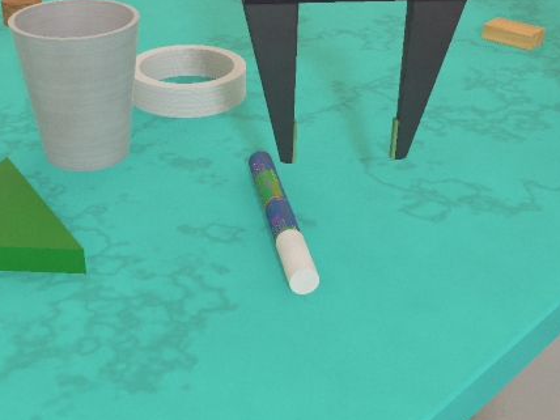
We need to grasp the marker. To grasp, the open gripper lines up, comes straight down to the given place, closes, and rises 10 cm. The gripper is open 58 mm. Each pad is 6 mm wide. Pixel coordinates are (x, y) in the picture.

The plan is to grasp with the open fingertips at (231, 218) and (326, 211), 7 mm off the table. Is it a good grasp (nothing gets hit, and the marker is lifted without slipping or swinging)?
Yes.
